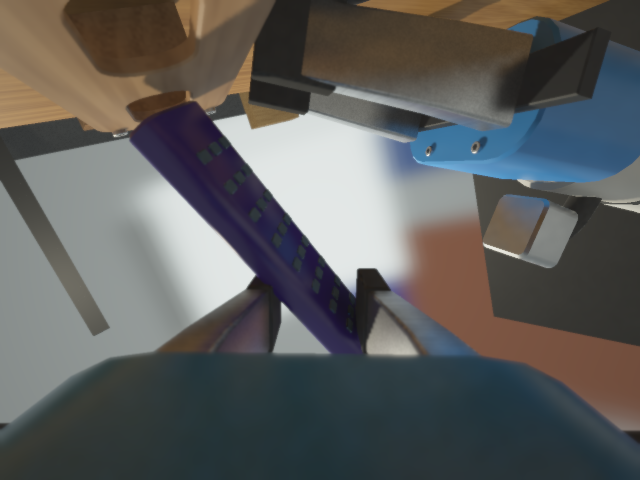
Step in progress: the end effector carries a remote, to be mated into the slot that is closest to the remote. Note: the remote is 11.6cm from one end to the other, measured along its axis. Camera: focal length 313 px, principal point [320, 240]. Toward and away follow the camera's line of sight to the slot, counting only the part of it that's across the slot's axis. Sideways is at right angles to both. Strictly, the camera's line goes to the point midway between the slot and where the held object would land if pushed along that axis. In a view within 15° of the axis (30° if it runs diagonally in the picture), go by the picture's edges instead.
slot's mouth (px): [162, 108]
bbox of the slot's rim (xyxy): [127, 91, 191, 121]
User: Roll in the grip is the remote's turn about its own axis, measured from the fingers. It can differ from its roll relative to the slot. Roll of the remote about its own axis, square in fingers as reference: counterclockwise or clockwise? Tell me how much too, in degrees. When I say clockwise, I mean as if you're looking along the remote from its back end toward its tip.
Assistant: 11° counterclockwise
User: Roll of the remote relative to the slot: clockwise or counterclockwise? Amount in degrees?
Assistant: 40° counterclockwise
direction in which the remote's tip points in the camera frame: [-0.57, -0.73, -0.38]
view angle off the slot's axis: 78°
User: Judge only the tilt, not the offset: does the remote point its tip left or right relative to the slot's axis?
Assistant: left
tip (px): [163, 116]
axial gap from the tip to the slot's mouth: 4.7 mm
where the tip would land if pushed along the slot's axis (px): [157, 101]
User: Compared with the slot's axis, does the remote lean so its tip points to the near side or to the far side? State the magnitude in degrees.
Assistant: 0°
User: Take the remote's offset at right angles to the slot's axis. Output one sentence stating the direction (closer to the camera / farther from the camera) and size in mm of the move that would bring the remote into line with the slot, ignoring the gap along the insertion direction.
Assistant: Move it 10.6 mm farther from the camera.
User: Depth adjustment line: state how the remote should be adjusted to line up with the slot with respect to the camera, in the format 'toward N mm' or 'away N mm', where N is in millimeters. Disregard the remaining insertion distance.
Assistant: away 10.6 mm
